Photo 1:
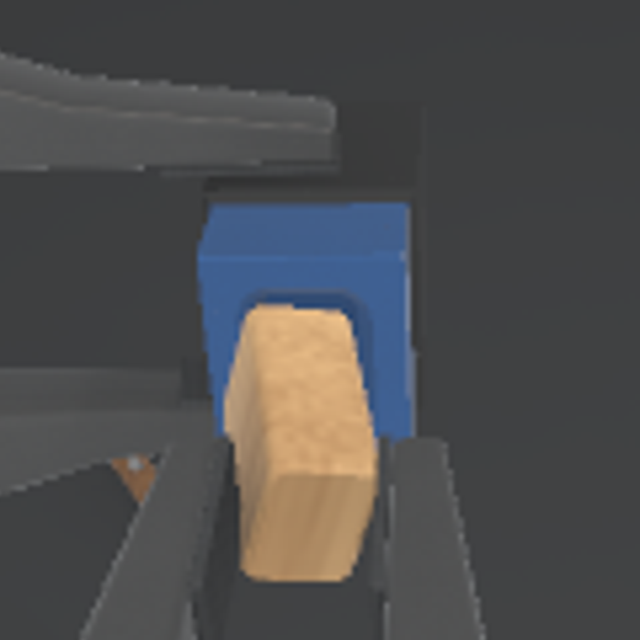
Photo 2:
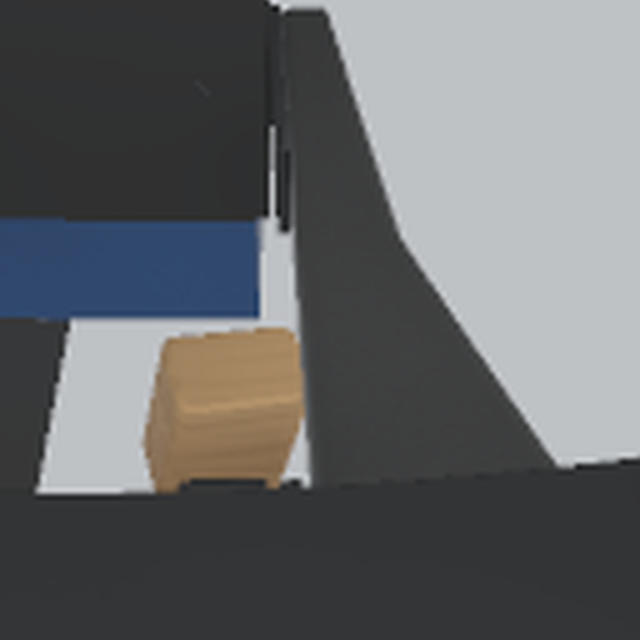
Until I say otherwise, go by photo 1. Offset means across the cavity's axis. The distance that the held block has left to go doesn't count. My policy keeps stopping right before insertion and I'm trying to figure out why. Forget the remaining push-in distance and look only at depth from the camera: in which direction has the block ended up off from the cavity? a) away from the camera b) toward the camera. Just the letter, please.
b

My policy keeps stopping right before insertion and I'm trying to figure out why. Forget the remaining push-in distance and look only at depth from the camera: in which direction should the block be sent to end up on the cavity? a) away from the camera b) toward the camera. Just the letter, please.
a

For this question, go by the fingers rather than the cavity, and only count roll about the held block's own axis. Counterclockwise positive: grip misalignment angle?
-17.3°

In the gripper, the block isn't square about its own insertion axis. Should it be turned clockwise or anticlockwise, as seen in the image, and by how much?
anticlockwise, 17.3°

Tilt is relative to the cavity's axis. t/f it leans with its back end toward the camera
false

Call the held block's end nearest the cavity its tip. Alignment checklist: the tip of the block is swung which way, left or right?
left

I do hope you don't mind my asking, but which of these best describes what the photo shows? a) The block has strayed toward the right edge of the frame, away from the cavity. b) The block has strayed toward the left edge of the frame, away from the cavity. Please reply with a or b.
b

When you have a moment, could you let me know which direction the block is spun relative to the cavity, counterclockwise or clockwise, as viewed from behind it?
Clockwise
